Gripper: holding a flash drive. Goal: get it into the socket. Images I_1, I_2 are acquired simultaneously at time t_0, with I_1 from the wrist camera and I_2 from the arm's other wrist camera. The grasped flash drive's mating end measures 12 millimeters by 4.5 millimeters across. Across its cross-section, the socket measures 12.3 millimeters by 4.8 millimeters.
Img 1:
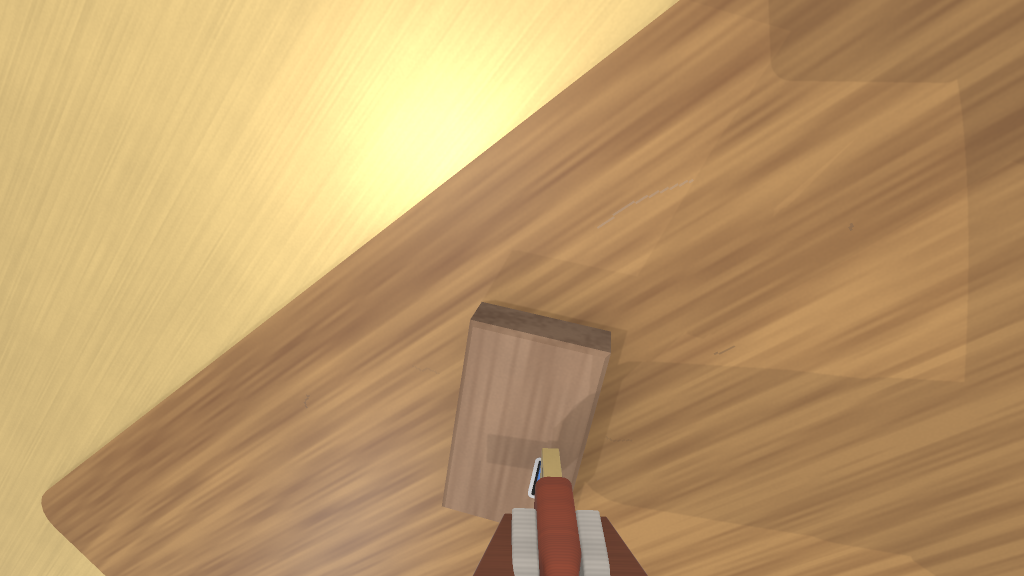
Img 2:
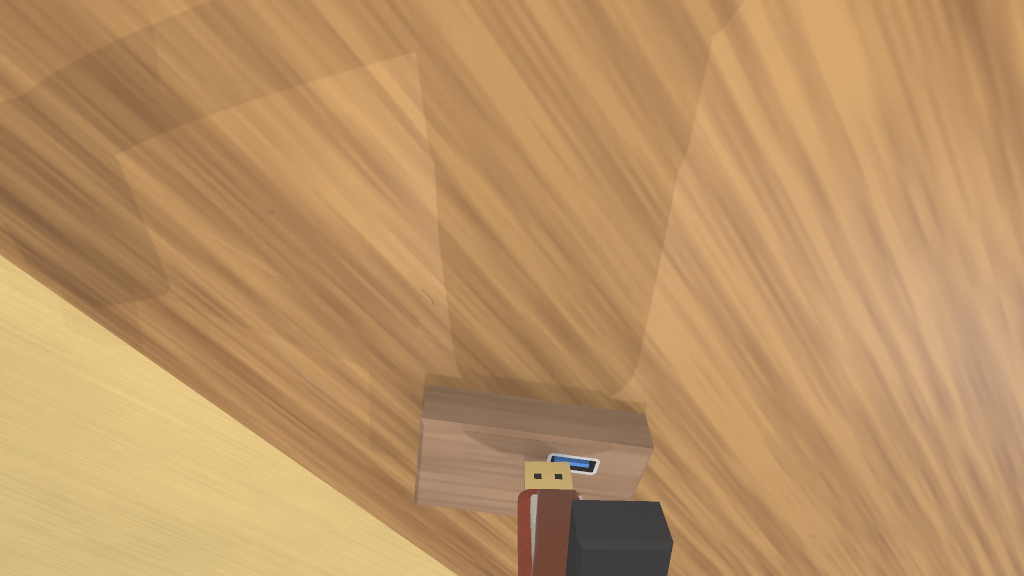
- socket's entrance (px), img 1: (543, 479)
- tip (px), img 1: (549, 465)
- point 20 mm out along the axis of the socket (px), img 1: (533, 537)
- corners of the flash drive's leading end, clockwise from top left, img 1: (541, 447), (559, 447), (556, 483), (539, 483)
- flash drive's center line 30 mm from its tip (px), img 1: (557, 564)
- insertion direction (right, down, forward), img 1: [0.18, -0.34, 0.92]
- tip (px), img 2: (546, 467)
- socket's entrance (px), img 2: (572, 464)
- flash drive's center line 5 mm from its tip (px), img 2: (547, 481)
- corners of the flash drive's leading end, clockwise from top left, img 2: (524, 460), (569, 461), (568, 474), (523, 473)
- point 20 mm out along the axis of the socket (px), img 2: (578, 532)
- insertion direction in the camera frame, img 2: [0.03, -0.53, 0.85]
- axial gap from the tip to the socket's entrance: 2.7 mm
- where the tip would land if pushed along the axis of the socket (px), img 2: (546, 459)
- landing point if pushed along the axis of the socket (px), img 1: (550, 459)
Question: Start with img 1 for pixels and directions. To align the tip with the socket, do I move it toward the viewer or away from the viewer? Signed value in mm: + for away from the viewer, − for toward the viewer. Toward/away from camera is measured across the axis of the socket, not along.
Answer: 7.3
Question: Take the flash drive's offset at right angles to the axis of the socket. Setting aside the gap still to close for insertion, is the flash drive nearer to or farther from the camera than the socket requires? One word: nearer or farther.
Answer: nearer
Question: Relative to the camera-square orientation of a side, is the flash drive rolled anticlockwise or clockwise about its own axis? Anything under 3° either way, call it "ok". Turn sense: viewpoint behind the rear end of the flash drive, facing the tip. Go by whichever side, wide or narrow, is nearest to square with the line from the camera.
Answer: clockwise
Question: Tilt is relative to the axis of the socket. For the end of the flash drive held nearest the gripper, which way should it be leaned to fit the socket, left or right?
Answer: left
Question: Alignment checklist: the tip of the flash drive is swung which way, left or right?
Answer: left
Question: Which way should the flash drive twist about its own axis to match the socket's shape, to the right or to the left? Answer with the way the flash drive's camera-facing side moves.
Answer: right
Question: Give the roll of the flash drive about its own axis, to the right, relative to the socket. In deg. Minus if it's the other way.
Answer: -8
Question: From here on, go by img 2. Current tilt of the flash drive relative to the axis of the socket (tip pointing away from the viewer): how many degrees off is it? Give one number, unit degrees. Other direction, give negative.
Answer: 10
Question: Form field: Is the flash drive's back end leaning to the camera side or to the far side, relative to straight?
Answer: The back end leans 10° to the camera side.
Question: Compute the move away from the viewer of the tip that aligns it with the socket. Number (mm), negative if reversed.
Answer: 2.2
